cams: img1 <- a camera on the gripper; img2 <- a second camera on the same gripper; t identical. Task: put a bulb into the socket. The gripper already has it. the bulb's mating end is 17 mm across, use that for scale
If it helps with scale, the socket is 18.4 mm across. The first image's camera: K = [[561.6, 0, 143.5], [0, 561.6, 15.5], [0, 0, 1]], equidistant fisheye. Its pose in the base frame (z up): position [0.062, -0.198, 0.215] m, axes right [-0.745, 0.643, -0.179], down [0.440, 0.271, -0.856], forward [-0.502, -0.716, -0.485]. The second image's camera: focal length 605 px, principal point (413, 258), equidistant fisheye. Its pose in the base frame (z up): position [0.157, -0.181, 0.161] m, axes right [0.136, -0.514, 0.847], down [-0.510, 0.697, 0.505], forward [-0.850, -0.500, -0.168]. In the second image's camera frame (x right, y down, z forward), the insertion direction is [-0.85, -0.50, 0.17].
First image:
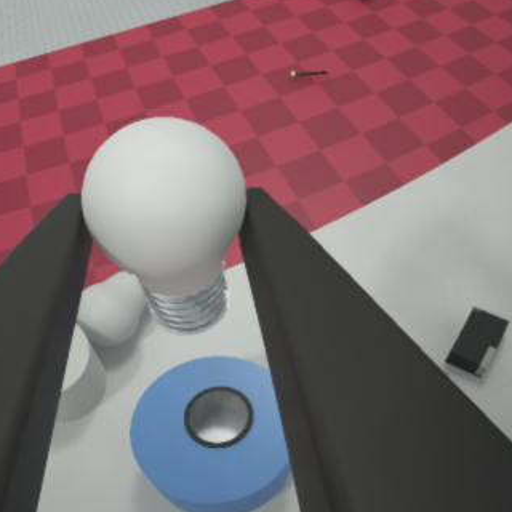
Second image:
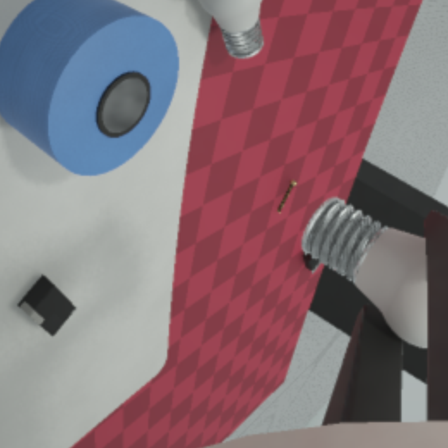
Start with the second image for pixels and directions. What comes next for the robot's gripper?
It's lined up and straight, so guide it straight in.
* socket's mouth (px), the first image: (218, 416)
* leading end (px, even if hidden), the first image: (189, 303)
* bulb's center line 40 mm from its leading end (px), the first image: (158, 176)
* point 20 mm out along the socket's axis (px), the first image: (213, 395)
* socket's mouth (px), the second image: (125, 105)
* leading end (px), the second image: (319, 223)
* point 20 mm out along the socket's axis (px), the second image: (168, 132)
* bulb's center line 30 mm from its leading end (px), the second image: (418, 283)
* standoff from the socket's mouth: 75.4 mm
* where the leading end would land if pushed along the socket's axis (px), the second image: (125, 105)
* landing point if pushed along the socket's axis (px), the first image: (217, 415)
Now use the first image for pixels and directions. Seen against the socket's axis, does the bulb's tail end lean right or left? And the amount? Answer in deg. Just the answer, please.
0°
